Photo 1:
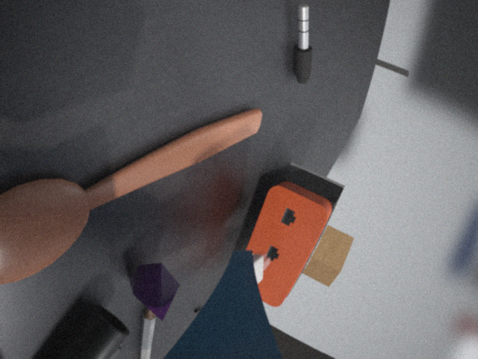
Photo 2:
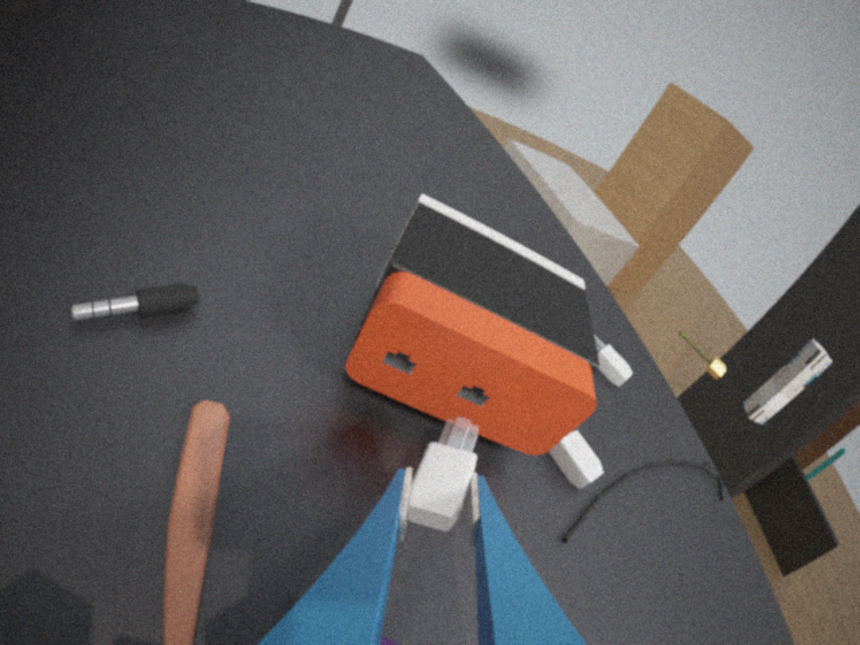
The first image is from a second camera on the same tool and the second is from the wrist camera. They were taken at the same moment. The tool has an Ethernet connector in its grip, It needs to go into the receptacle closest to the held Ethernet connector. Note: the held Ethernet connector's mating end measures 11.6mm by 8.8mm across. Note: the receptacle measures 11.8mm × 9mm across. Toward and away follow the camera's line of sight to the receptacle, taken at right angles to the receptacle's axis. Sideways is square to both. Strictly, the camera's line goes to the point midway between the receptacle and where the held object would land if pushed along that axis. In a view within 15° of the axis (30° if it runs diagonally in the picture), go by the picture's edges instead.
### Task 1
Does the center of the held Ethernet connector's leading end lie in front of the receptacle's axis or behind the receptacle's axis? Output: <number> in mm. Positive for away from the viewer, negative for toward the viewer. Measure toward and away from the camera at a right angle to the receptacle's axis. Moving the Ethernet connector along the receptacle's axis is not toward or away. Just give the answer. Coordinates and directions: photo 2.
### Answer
0.2

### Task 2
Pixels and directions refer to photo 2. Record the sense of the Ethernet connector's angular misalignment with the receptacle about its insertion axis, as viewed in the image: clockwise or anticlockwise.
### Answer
anticlockwise

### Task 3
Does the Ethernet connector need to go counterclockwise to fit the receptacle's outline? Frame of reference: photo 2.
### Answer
No

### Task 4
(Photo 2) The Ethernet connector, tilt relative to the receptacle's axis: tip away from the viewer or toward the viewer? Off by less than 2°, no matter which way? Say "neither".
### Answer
Away

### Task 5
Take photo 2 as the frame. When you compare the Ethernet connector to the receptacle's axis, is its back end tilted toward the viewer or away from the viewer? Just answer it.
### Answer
Toward

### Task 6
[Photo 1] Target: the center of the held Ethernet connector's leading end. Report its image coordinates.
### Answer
(262, 259)

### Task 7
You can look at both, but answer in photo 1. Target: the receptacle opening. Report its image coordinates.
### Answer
(271, 253)

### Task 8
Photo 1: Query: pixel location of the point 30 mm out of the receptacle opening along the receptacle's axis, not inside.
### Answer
(254, 271)

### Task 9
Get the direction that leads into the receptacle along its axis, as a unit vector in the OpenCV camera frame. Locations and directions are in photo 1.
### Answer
[0.48, -0.15, 0.86]

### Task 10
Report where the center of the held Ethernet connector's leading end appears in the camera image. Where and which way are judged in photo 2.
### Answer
(462, 428)

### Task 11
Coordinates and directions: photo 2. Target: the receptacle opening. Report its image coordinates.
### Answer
(473, 396)

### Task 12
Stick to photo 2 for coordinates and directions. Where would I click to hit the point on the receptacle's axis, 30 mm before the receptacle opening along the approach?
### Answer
(465, 458)

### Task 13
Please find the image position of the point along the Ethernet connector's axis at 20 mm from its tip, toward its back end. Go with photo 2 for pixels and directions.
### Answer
(447, 468)

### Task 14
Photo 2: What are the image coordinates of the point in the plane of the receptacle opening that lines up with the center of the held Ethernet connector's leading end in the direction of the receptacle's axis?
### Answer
(466, 395)

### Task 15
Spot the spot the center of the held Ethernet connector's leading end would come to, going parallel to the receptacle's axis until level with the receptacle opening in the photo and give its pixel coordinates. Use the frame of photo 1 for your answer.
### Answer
(271, 250)

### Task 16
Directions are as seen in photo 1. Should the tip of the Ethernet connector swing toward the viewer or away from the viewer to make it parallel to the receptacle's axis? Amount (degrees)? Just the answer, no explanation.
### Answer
Toward, 10°

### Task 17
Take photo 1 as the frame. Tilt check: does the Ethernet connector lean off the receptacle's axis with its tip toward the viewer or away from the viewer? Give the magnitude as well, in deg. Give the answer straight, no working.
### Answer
Away, 10°
